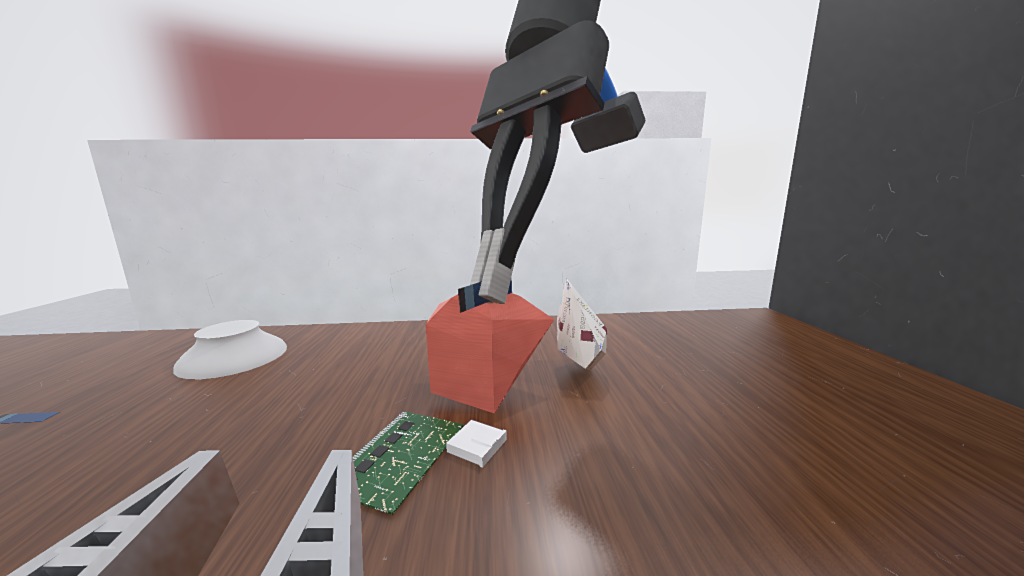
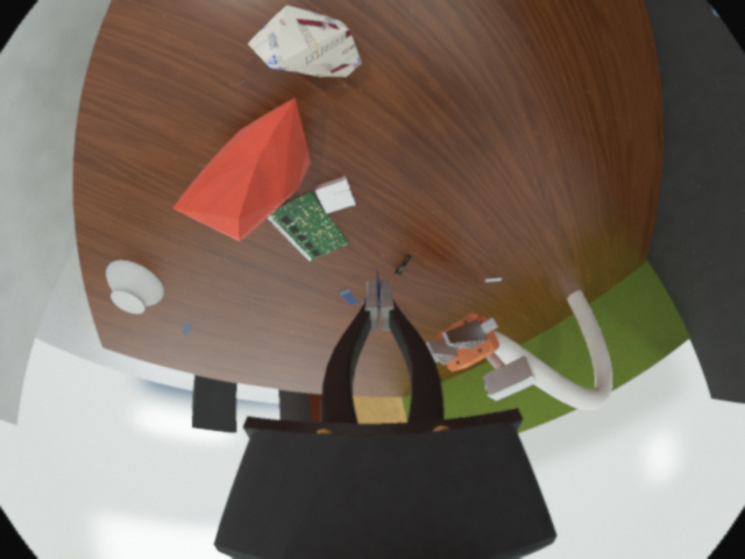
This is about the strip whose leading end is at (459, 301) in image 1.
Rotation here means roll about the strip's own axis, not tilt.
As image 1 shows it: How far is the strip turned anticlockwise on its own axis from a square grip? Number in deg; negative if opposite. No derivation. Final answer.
-9

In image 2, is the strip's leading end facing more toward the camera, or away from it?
Away

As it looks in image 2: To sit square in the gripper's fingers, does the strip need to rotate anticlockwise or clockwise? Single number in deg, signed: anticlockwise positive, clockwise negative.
-9

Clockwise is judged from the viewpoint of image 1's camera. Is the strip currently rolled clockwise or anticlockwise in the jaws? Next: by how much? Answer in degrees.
Clockwise, 9°

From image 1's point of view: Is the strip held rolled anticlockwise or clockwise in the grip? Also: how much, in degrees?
Clockwise, 9°
